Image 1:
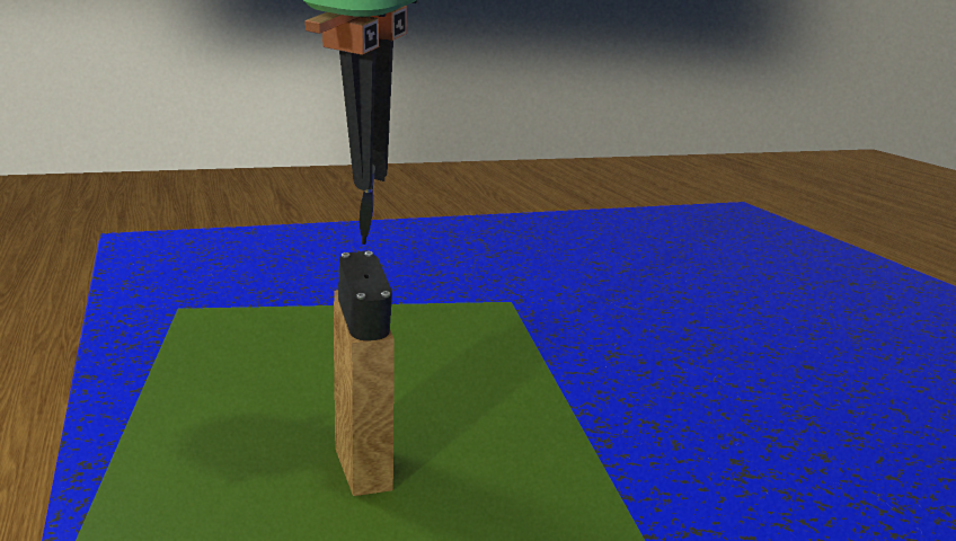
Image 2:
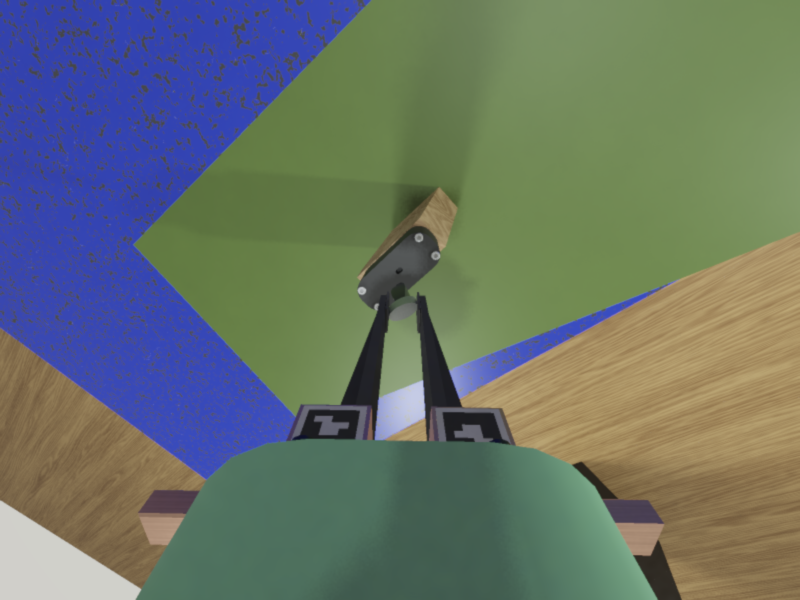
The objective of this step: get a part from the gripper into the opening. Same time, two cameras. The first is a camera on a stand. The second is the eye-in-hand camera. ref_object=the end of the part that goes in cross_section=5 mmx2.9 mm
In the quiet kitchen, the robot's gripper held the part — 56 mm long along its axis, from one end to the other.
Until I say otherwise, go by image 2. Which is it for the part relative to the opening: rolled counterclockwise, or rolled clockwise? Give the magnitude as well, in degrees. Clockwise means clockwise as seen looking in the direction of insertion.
Hard to tell from this view: somewhere between 24 deg clockwise and 10 deg counterclockwise. I'd look again from closer, or from another side.
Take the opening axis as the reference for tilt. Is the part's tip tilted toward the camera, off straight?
No.
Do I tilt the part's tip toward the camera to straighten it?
Yes.
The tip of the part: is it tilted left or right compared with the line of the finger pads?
left
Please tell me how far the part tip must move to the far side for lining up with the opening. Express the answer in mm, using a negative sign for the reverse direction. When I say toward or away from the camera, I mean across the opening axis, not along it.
-2
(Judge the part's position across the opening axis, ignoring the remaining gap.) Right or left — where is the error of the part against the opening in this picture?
Right
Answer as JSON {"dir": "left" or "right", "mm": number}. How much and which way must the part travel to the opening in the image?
{"dir": "left", "mm": 2}
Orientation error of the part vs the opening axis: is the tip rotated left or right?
left
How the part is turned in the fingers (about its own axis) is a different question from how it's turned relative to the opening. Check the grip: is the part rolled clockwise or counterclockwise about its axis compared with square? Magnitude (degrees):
Can't tell exactly from this view: probably between 8 deg counterclockwise and 41 deg counterclockwise. A closer look or another angle would help.
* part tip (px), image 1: (363, 242)
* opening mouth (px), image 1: (366, 276)
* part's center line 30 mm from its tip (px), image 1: (367, 204)
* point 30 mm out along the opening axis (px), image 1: (368, 237)
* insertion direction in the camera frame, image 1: [-0.10, 0.86, 0.50]
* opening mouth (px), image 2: (399, 270)
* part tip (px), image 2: (399, 285)
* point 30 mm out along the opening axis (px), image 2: (396, 283)
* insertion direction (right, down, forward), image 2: [0.06, -0.33, 0.94]
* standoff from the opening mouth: 26 mm
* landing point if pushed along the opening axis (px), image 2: (402, 273)
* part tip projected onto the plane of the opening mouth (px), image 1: (362, 276)
